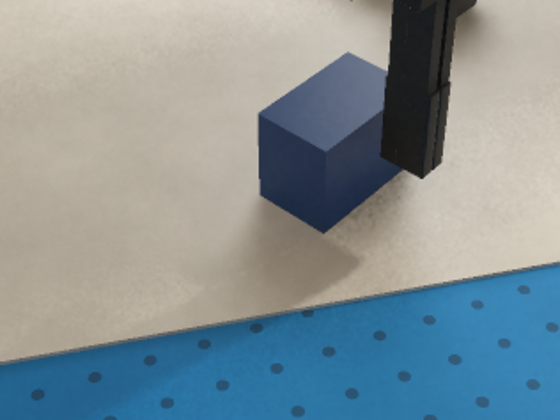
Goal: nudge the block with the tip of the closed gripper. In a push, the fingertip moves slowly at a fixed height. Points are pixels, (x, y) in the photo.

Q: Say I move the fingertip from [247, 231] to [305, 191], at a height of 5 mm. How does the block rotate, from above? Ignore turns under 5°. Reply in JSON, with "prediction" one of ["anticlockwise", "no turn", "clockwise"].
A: {"prediction": "no turn"}
